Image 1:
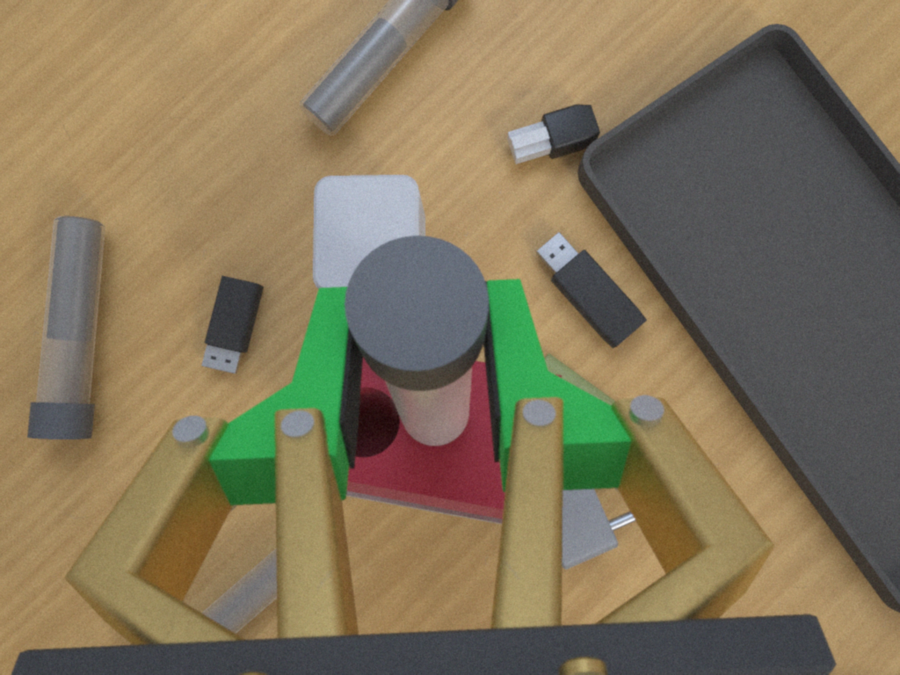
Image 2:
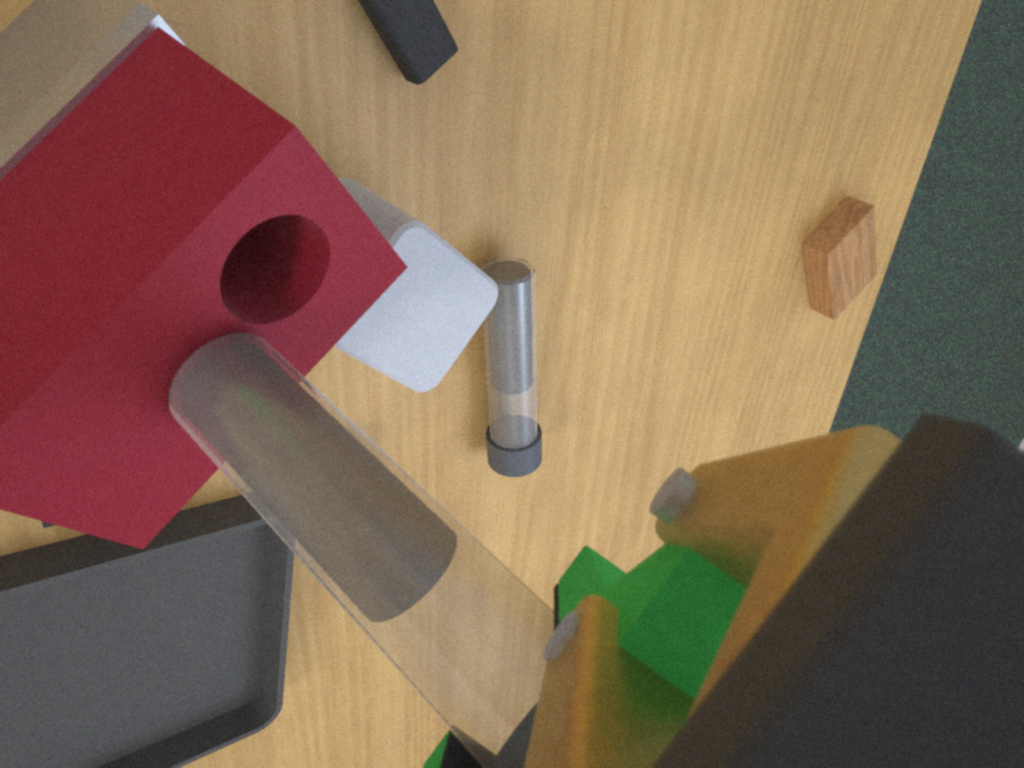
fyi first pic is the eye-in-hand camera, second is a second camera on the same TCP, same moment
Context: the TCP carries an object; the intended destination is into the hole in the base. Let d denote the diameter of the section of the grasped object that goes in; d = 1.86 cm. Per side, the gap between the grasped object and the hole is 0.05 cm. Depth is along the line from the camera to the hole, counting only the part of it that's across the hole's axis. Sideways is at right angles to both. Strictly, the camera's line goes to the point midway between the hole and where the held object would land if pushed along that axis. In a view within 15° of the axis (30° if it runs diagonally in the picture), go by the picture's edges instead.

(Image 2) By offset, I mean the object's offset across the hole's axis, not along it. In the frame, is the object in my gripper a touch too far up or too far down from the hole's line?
down

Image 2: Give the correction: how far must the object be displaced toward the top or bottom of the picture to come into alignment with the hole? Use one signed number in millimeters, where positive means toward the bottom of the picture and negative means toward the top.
-18 mm

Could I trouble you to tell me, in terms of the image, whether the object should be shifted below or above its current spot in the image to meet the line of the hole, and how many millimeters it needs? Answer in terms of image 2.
Above, 18 mm
